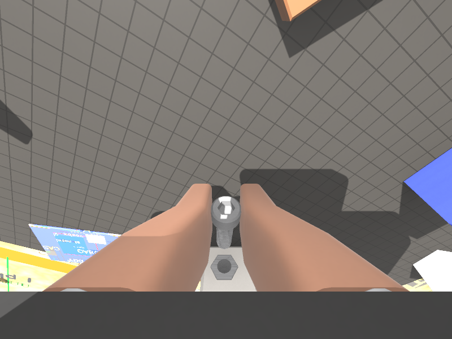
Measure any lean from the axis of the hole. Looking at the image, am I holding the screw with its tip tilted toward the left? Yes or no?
Yes
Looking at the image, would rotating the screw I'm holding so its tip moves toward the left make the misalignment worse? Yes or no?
Yes
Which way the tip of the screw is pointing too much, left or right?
It points too much to the left.
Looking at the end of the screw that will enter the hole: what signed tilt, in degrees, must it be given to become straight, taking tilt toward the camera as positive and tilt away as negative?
11°
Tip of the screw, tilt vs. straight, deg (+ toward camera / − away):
-11°
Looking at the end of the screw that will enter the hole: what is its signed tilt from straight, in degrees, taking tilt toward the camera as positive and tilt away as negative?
-11°
